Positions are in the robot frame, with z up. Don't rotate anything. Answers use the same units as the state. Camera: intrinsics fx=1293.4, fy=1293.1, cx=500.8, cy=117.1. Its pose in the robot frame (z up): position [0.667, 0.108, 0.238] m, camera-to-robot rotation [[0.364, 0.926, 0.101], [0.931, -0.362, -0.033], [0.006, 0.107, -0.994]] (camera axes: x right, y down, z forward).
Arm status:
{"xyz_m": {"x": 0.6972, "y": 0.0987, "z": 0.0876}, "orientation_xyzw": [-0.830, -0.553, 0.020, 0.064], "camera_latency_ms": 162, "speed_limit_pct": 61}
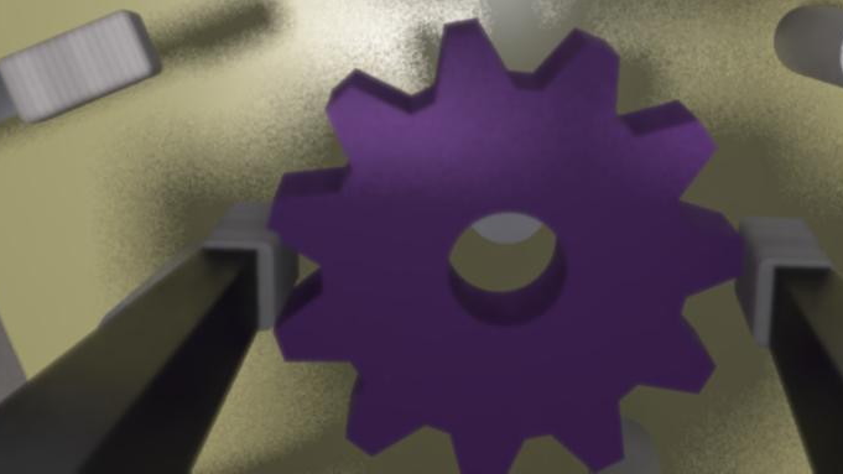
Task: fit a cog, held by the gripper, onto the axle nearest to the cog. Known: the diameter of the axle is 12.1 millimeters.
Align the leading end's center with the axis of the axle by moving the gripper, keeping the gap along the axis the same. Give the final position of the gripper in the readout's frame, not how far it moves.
{"x": 0.6974, "y": 0.0997, "z": 0.0876}
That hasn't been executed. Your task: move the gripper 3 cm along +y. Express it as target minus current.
{"x": 0.0000, "y": 0.0300, "z": 0.0000}
